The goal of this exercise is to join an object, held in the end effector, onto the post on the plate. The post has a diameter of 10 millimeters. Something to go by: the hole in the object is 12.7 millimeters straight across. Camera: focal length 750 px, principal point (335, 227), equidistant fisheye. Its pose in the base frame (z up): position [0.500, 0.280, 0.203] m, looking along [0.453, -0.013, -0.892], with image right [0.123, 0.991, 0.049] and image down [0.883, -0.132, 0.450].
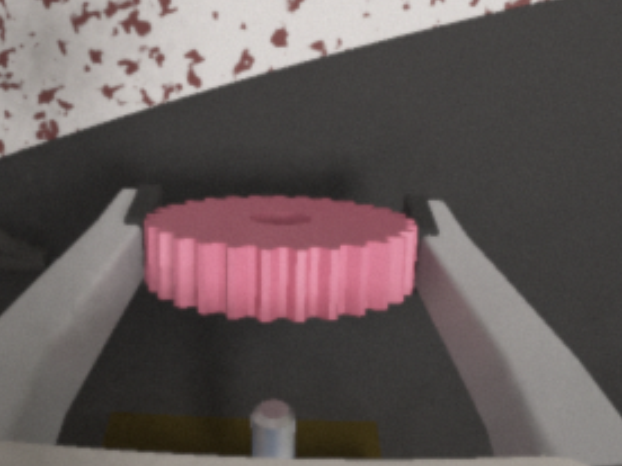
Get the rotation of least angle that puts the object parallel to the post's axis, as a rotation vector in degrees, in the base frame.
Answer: [3, 14, -1]

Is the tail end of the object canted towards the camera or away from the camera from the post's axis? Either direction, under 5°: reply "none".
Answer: away

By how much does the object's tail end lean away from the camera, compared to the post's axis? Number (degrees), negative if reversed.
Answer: 14.8

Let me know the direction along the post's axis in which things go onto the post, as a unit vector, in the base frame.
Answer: [0.98, -0.19, 0.00]

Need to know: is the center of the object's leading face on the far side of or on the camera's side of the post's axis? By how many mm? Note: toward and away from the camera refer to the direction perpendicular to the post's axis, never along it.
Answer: far side, 1 mm

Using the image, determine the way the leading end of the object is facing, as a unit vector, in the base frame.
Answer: [0.95, -0.17, 0.25]

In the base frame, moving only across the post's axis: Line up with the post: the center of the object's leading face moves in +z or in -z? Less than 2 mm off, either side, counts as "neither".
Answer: neither
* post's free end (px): (273, 409)
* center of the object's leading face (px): (279, 278)
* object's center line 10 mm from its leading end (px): (280, 230)
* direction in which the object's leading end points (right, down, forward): [-0.04, 0.98, 0.21]
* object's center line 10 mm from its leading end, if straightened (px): (281, 234)
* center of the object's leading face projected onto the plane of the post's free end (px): (276, 407)
